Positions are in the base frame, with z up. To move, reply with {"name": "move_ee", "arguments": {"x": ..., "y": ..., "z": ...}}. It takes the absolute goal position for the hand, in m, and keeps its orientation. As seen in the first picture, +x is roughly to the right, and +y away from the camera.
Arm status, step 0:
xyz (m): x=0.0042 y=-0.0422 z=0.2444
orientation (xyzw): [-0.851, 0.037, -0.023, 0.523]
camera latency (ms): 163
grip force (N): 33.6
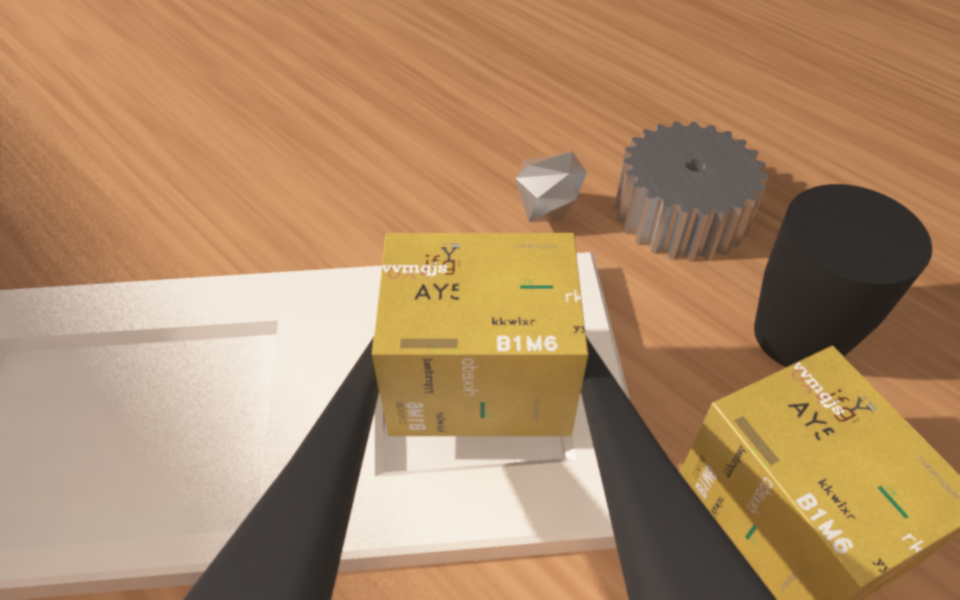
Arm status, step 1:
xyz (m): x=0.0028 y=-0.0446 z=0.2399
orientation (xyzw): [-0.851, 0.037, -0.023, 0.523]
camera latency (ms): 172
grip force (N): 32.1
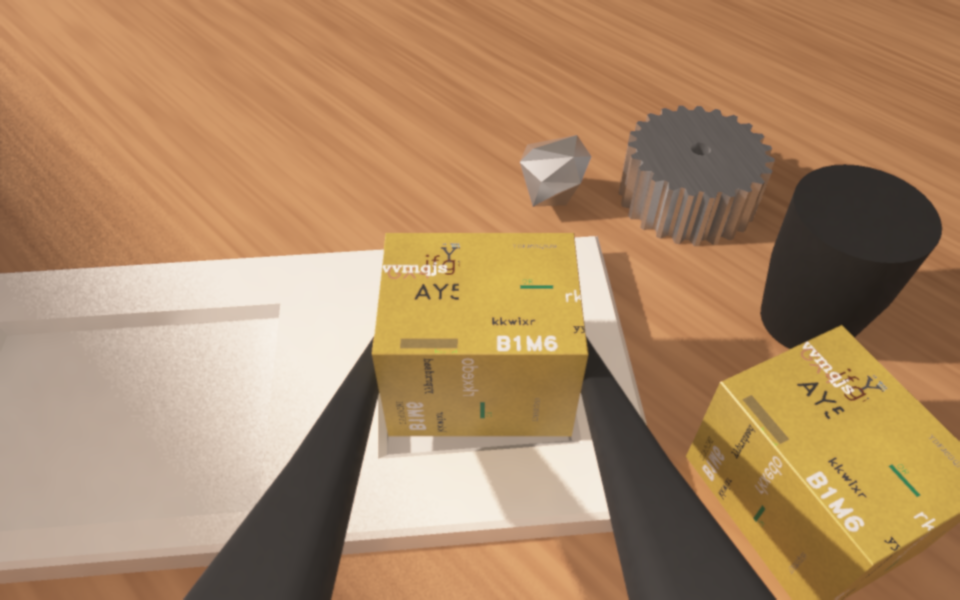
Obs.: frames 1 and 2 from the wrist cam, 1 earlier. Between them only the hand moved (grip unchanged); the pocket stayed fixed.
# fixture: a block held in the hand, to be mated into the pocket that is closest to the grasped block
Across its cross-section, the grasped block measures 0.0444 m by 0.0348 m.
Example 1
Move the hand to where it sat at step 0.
{"name": "move_ee", "arguments": {"x": 0.0042, "y": -0.0422, "z": 0.2444}}
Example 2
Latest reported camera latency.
172 ms
